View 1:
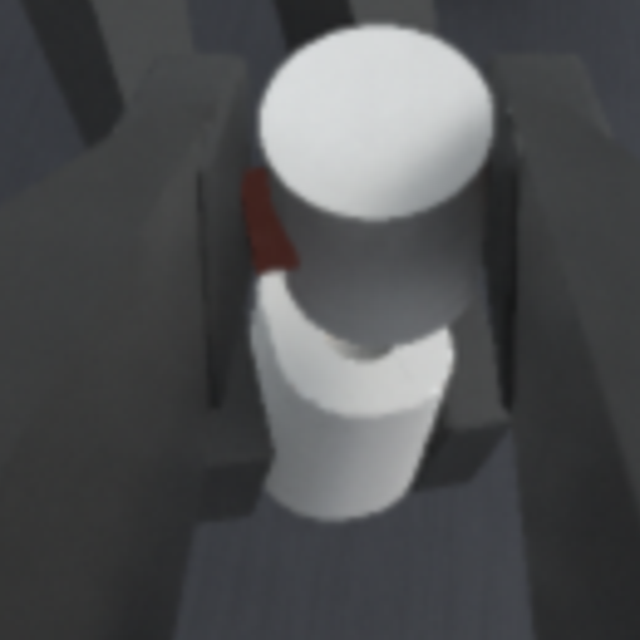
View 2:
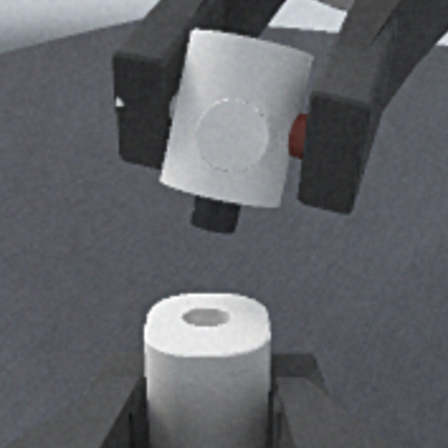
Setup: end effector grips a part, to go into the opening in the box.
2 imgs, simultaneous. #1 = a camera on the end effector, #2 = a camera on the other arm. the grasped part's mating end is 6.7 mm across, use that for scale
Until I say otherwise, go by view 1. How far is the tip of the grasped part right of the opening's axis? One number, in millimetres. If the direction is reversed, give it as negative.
0.9
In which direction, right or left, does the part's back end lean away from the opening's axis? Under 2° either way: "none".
Left
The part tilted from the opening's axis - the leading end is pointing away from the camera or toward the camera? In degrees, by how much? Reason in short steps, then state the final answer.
Leading end at (382, 286)
20 mm back along its center line: (378, 169)
If it were straight, that would be at (421, 138)
The difference has a component of 35.7 px toward the camera
At about 9.01 px/mm, that's 35.7 / 9.01 = 4.0 mm
Its back end leans asin(4.0 / 20) = 12° that way, so its leading end points away from the camera
Answer: Away, 12°
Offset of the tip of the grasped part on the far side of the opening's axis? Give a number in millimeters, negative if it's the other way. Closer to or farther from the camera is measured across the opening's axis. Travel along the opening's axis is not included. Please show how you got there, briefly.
View 1: leading end at (382, 286), opening at (360, 331)
View 2: leading end at (212, 228), opening at (206, 316)
Let g be the gap along the axis, d the offset away from view 1's camera, and s the offset to the right in view 1
s ≈ 0.9 mm
In view 1 it looks 4.5 mm out along the axis: 0.59 g + 0.8 d = 4.5
In view 2 it looks 12.8 mm out along the axis: 0.92 g - 0.35 d + 0.19 s = 12.8
Solving: g = 12.4 mm, d = -3.5 mm
Answer: -3.5
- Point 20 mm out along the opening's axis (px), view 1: (394, 202)
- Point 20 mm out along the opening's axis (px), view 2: (205, 182)
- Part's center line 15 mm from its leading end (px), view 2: (234, 126)
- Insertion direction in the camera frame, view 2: [0.00, 0.94, 0.35]
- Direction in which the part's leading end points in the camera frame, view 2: [-0.21, 0.95, 0.23]
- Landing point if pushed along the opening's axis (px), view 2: (213, 307)
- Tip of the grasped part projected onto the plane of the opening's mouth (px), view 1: (362, 362)
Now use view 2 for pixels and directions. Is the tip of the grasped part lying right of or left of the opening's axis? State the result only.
Right
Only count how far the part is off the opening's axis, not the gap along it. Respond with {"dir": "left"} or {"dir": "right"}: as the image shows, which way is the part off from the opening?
{"dir": "right"}
